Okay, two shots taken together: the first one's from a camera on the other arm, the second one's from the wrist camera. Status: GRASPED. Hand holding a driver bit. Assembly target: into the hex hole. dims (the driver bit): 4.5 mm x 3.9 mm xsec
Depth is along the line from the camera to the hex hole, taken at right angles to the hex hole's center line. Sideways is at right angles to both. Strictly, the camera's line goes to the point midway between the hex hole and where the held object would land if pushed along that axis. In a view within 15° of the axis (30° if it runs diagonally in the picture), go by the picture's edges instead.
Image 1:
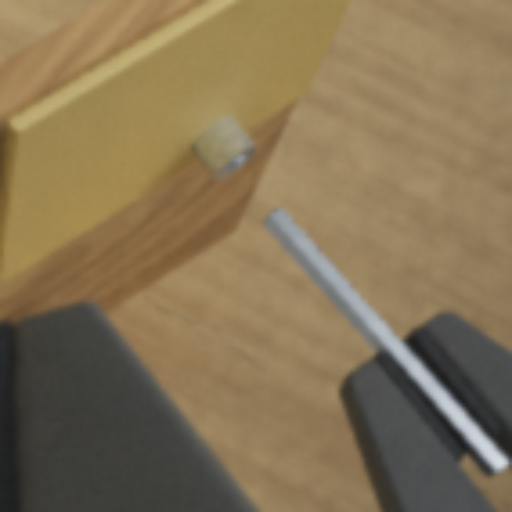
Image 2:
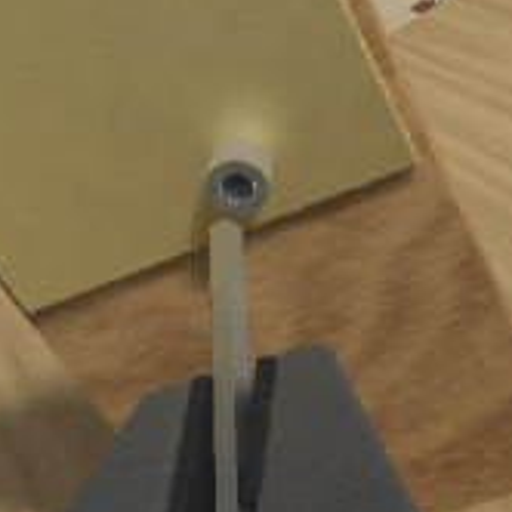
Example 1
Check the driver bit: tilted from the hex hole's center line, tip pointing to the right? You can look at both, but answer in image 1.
No

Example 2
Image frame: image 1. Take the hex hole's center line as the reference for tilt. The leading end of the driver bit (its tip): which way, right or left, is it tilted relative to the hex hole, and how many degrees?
Left, 4°

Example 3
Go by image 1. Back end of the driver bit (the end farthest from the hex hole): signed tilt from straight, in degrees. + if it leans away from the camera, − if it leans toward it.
6°

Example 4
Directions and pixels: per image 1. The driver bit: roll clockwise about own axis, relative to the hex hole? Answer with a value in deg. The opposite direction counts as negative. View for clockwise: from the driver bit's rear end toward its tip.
+3
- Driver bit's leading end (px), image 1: (270, 214)
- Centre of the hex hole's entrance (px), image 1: (235, 163)
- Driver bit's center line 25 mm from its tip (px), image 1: (374, 331)
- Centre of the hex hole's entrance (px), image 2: (237, 188)
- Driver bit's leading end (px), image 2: (225, 232)
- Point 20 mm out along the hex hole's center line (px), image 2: (222, 273)
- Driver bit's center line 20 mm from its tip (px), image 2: (228, 330)
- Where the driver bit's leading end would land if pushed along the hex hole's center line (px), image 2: (232, 190)
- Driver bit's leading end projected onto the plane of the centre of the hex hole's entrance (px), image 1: (232, 165)
